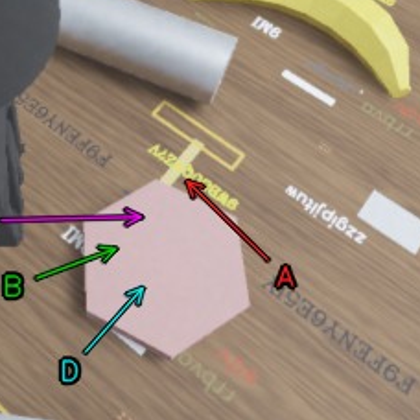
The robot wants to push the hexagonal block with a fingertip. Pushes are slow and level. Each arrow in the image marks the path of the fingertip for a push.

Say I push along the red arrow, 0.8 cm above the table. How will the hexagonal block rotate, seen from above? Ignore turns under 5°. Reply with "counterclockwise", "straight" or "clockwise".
counterclockwise
